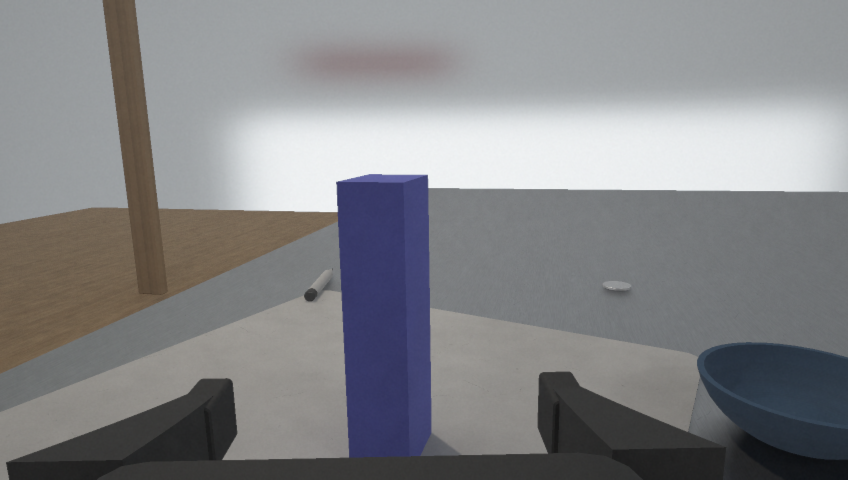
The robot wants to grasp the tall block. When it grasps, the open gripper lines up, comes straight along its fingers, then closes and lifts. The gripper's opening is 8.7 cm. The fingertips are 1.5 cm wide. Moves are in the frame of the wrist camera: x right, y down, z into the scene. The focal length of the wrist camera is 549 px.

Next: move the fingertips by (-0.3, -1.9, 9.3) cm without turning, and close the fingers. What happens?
It's held firmly, and lifts cleanly.

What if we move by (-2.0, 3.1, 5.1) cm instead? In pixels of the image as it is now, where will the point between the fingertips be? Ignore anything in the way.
(343, 445)
